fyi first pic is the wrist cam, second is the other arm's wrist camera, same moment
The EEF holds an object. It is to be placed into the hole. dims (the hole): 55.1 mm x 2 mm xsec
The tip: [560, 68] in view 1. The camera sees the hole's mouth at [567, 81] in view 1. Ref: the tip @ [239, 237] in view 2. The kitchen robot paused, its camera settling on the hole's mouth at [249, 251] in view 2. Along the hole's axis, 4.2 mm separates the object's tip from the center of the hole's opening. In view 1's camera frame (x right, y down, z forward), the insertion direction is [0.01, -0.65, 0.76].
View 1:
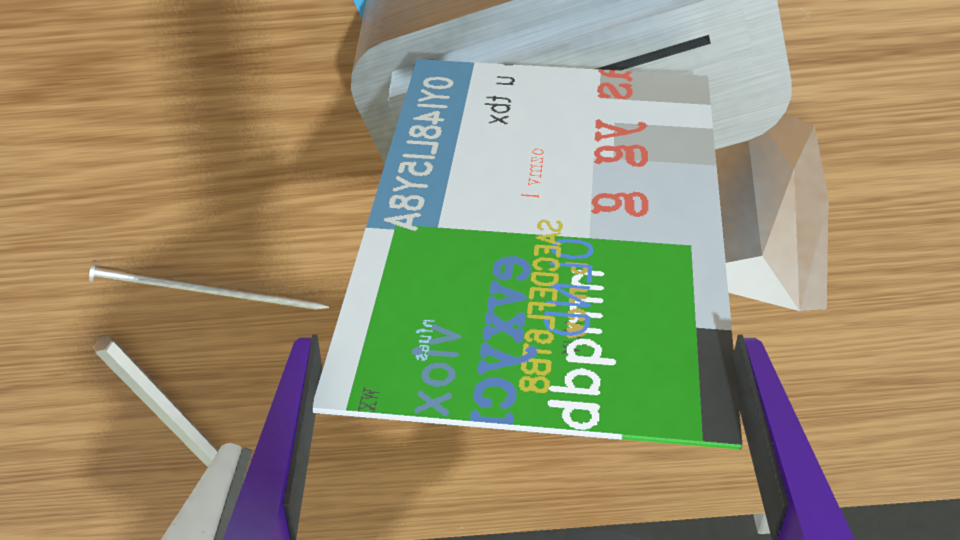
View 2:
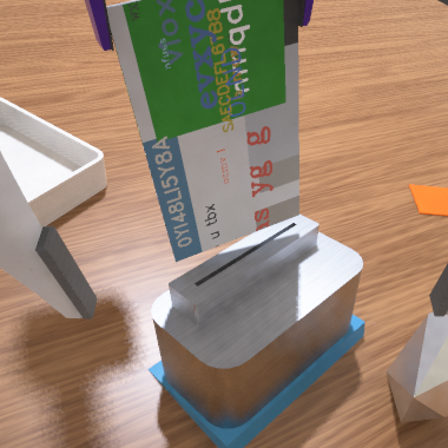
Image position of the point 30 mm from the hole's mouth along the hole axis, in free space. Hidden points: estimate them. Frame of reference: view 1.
[578, 171]
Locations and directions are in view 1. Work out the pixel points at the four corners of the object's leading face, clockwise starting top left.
[424, 59], [700, 74], [699, 79], [424, 63]
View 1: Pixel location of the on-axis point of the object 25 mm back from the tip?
[552, 146]
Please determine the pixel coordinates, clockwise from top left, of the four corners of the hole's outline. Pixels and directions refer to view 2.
[194, 283], [292, 222], [296, 224], [198, 285]
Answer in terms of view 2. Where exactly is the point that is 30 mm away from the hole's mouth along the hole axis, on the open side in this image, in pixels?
[249, 184]
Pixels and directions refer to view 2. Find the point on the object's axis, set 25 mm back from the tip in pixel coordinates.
[232, 183]
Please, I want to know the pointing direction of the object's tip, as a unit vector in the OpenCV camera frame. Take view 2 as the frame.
[0.09, 0.69, 0.72]
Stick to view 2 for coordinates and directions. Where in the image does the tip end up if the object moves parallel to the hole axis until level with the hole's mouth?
[239, 246]
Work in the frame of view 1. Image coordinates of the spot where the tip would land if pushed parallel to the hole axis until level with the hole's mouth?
[559, 57]
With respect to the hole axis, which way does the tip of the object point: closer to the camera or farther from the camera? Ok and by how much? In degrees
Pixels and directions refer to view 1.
1° closer
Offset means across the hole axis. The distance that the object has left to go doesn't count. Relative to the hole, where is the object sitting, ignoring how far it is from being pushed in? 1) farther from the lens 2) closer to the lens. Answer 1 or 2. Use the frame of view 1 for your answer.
2
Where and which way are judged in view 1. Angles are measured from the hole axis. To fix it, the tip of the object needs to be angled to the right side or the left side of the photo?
It needs to be angled to the left side.
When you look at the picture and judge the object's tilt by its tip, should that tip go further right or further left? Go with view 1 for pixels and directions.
The tip should go further left.
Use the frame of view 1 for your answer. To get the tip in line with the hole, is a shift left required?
No
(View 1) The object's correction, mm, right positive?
1.1 mm
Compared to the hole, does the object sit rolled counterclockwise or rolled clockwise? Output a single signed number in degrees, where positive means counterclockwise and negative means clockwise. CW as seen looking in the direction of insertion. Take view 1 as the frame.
-19
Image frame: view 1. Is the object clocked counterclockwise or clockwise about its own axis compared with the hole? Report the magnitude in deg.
19° clockwise
